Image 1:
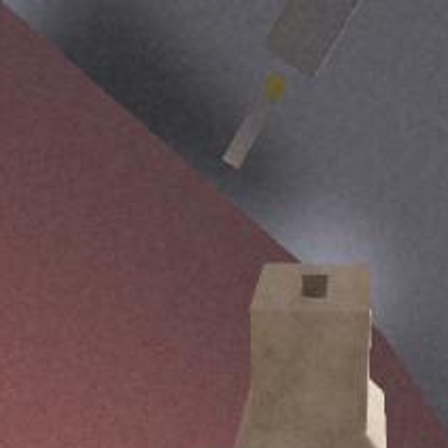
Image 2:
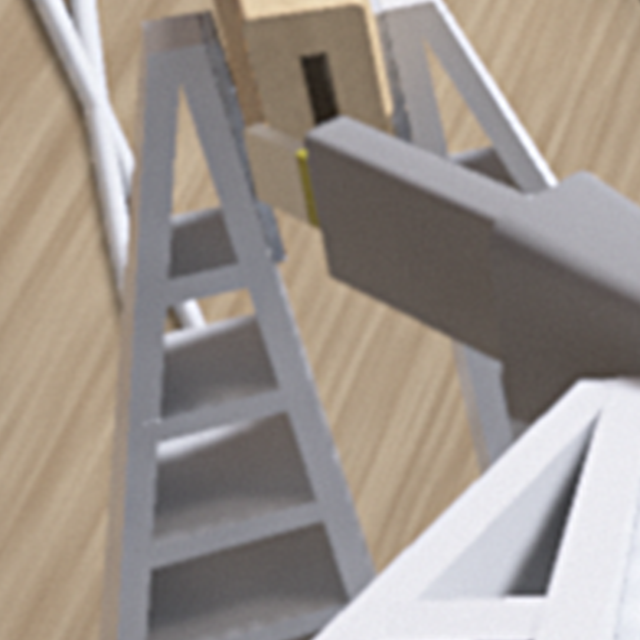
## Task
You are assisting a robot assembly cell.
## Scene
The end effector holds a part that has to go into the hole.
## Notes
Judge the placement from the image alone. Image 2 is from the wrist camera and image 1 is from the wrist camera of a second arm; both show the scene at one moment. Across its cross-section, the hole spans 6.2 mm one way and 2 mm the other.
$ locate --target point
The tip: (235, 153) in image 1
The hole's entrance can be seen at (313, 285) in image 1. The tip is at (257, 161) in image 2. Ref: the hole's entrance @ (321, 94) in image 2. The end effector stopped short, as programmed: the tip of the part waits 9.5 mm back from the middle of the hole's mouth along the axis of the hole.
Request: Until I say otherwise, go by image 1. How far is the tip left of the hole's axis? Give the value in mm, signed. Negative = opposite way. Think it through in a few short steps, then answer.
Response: Tip at (235, 153), hole at (313, 285)
Gap along the axis ≈ 9.5 mm
Pushed straight in, it lands at (239, 286)
Its miss has a component of 74.2 px left
Scale that way ≈ 13.32 px/mm
Offset = 74.2 / 13.32 = 5.6 mm
So: 5.6
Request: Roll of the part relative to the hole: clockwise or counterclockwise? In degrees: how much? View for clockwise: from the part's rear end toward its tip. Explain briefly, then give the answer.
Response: Across its tip, its midline runs from (227, 148) to (243, 158)
Matched to the hole, that would run from (227, 148) to (243, 158)
So it's rolled about 0°
So: 0°
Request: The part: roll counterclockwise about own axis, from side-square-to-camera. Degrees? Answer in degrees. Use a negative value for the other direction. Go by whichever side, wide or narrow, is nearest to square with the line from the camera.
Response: 1
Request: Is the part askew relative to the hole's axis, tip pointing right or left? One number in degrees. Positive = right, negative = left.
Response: -31
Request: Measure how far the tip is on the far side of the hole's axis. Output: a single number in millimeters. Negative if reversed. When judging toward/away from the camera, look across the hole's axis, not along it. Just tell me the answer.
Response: -0.1
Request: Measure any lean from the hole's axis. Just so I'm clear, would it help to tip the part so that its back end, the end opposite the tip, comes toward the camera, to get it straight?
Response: No
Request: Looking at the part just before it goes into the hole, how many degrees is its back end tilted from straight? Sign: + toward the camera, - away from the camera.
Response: +10°
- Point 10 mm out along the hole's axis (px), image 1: (314, 145)
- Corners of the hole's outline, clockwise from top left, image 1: (302, 274), (328, 274), (325, 297), (298, 297)
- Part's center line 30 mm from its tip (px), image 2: (587, 316)
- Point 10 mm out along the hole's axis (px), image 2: (340, 142)
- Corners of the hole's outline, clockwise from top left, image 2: (298, 56), (327, 51), (344, 131), (316, 135)
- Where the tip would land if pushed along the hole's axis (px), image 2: (244, 113)
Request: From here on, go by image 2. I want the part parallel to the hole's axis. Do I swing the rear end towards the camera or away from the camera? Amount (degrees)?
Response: Towards, 10°
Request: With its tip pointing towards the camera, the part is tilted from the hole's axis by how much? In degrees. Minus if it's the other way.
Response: 10
